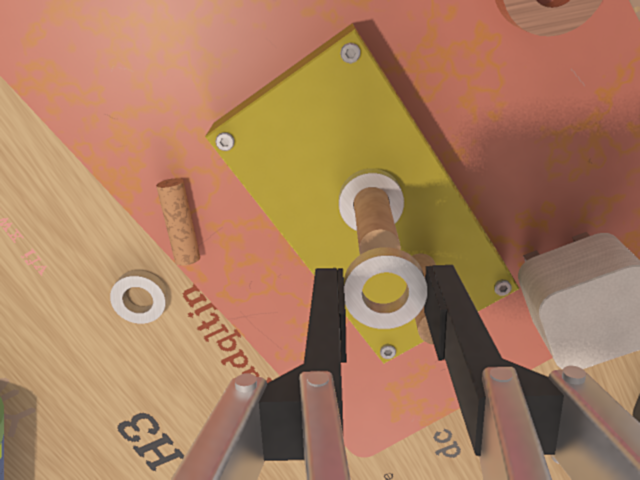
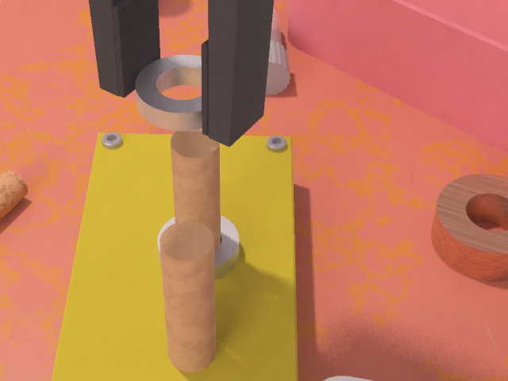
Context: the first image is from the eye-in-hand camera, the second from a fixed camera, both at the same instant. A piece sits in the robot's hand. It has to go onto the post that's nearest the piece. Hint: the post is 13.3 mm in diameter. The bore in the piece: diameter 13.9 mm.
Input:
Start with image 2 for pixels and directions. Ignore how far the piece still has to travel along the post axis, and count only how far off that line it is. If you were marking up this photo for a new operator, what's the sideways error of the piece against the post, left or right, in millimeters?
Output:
Left, 2.4 mm

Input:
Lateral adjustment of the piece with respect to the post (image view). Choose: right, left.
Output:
Right

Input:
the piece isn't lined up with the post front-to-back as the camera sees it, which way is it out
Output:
forward, toward the camera

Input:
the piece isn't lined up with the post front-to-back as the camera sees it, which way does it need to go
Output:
back, away from the camera
